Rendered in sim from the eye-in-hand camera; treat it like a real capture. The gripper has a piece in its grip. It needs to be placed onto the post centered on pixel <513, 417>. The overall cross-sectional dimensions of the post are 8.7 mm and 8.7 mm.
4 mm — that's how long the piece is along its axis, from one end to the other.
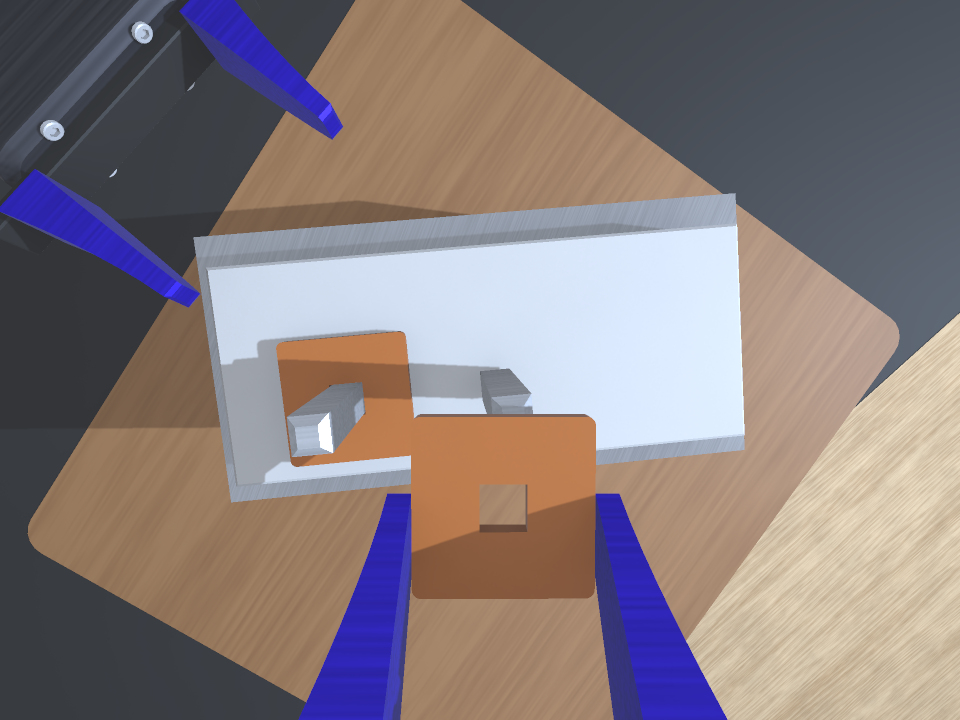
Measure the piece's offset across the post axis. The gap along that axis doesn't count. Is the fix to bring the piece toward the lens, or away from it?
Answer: Toward the lens, 15 mm.
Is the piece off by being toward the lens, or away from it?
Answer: Away from the lens, 15 mm.
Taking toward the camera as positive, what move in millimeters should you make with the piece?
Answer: 15 mm
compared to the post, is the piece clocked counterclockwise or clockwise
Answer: clockwise
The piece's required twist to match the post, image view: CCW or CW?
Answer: CCW
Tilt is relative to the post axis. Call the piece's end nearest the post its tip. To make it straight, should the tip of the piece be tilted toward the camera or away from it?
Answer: The tip should be tilted 4.3° toward the camera.
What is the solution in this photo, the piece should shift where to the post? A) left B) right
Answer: B
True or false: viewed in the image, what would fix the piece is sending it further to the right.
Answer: True
